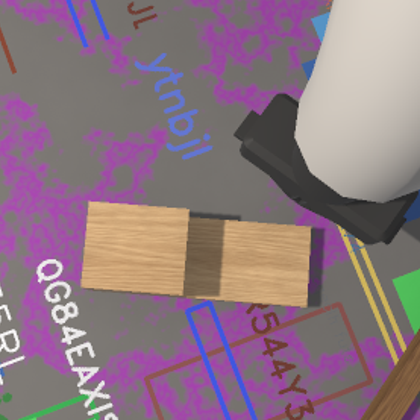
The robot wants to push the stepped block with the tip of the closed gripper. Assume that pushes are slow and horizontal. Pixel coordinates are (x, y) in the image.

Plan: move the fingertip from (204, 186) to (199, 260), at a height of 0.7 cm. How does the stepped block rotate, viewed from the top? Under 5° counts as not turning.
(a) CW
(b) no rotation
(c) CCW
a

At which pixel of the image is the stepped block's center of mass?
(170, 255)

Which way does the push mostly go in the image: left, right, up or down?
down
